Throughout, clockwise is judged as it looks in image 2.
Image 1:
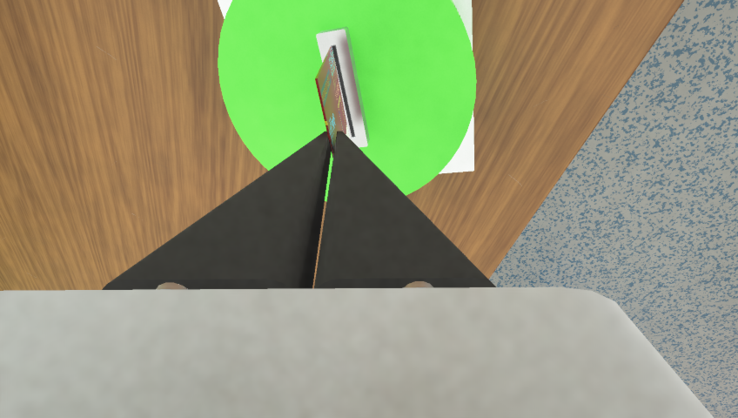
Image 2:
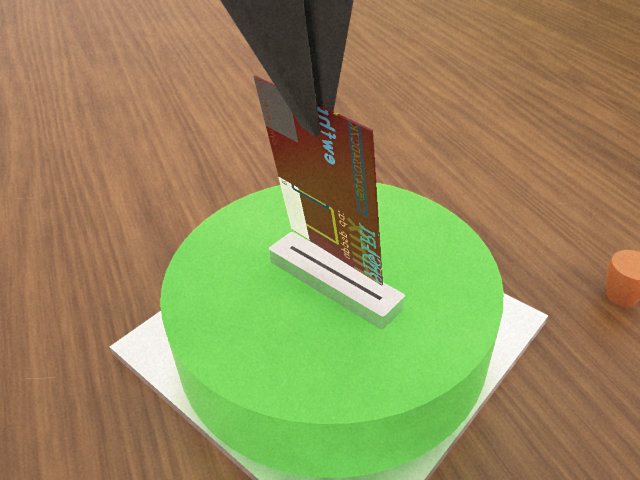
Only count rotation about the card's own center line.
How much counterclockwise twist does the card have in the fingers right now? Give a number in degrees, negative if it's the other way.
10.3
